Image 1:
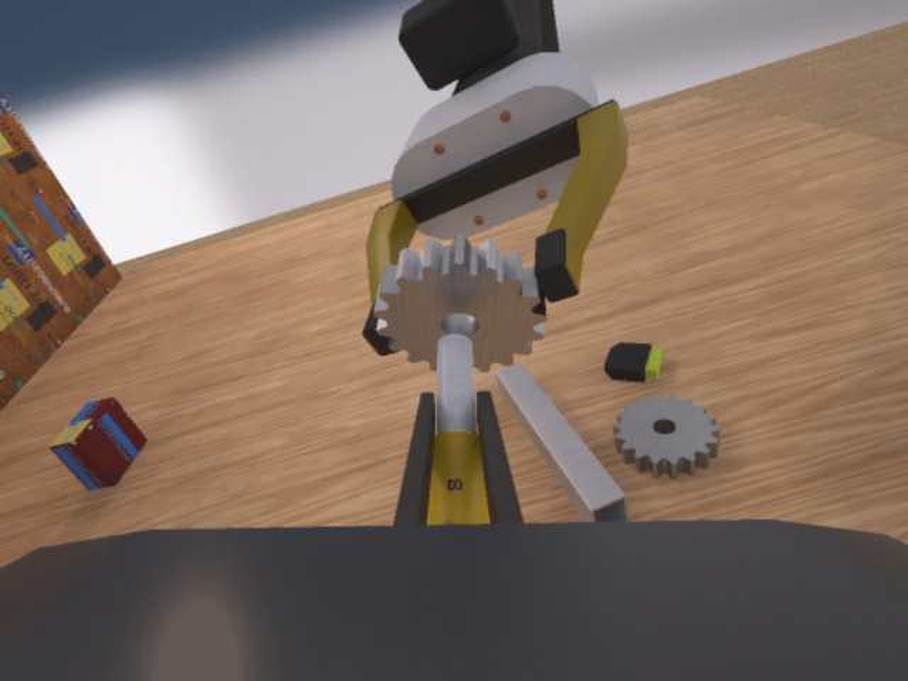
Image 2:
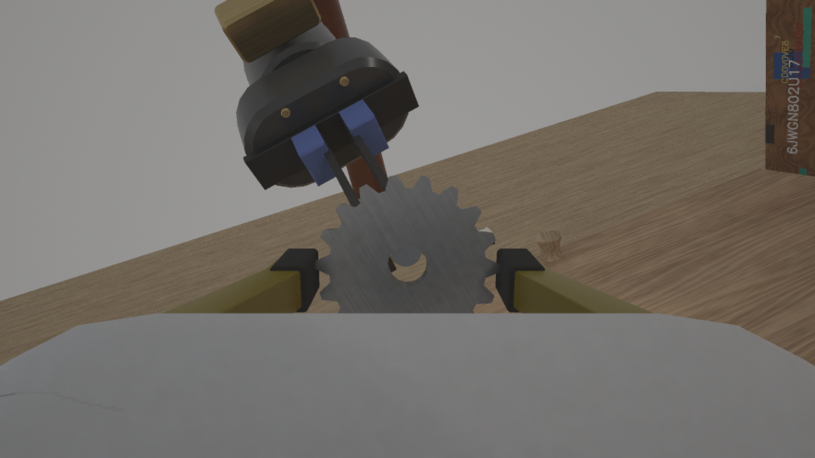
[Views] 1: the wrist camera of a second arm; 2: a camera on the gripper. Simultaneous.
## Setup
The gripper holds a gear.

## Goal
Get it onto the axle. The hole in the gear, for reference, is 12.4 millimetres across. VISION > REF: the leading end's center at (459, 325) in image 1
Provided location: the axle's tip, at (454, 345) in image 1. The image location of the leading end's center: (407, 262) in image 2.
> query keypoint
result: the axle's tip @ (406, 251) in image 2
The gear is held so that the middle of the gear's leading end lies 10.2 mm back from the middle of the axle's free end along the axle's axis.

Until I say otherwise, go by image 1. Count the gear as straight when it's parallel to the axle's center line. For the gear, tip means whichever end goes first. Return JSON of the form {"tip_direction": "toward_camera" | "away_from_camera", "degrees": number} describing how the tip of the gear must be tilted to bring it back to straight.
{"tip_direction": "toward_camera", "degrees": 2}
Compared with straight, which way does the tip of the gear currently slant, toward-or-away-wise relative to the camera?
Away from the camera
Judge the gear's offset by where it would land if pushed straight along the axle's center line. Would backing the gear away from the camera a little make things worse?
Yes
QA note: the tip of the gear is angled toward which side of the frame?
Left
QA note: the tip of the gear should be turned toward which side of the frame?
Right
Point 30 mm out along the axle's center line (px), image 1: (453, 277)
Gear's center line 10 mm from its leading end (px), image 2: (407, 265)
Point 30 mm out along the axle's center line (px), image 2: (413, 258)
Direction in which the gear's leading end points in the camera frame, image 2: [0.00, -0.03, 1.00]
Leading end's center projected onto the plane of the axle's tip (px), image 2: (405, 260)
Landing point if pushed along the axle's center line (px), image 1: (460, 350)
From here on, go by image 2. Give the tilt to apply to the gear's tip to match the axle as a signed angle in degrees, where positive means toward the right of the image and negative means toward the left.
-4°
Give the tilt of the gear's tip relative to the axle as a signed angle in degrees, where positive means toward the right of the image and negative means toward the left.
+4°
